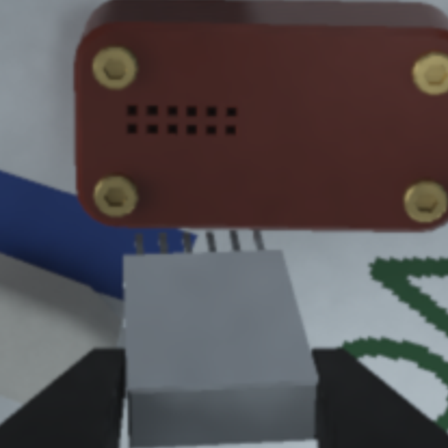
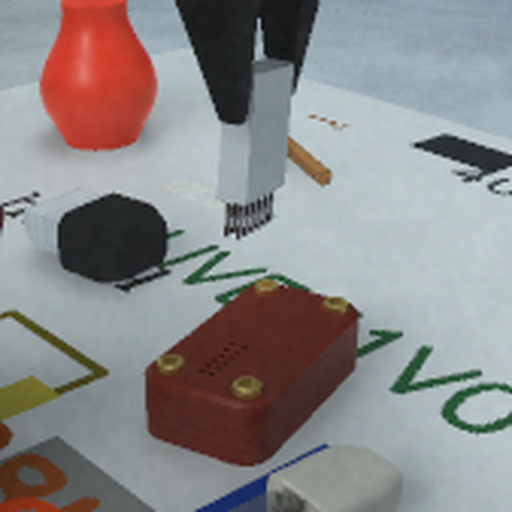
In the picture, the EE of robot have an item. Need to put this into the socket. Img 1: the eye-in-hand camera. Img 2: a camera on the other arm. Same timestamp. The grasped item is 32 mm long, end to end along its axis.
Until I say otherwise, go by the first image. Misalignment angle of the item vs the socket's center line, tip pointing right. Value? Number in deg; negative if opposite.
-5
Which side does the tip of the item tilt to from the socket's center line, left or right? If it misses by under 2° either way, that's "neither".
left
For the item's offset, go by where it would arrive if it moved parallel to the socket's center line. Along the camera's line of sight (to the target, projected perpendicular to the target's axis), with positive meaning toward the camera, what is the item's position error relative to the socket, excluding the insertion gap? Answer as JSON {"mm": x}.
{"mm": -4.1}
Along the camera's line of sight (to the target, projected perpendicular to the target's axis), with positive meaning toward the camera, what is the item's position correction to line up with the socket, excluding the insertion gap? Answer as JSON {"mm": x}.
{"mm": 4.1}
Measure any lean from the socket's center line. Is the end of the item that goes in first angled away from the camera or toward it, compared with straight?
toward
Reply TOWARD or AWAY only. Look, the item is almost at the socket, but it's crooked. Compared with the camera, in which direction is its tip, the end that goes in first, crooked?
TOWARD
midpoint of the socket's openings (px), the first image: [182, 120]
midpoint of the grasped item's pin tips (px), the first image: [197, 245]
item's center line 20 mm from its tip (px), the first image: [212, 342]
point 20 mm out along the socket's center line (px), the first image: [177, 178]
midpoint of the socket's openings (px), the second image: [223, 358]
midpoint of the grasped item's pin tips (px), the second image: [248, 229]
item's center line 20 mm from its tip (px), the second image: [256, 128]
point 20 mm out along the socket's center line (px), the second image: [223, 269]
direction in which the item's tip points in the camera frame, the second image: [-0.03, 0.90, 0.44]
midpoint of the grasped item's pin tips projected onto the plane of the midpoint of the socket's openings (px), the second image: [247, 358]
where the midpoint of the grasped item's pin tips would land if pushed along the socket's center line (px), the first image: [201, 151]
